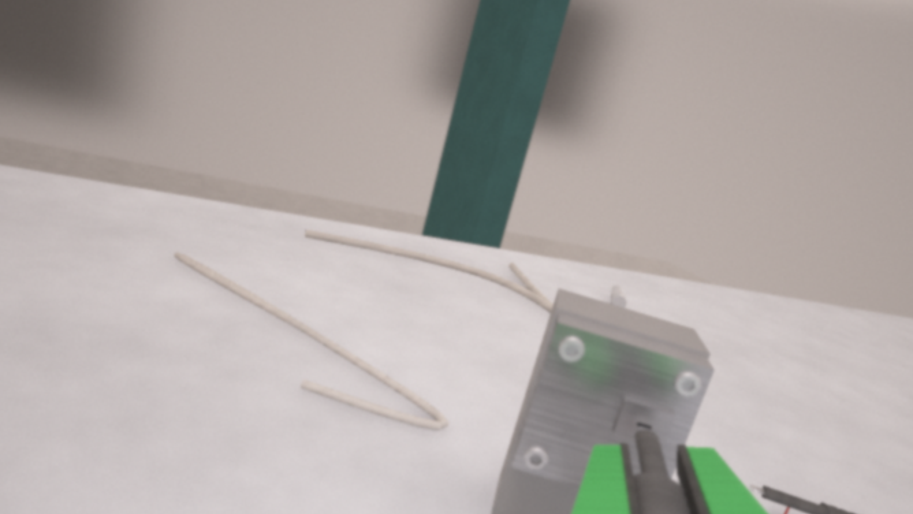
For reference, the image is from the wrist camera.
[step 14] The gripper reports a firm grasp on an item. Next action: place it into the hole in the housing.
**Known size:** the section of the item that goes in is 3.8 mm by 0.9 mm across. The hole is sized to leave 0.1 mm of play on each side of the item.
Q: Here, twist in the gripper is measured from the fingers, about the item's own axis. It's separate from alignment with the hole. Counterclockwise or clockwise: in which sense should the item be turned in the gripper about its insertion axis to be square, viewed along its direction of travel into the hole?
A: Counterclockwise
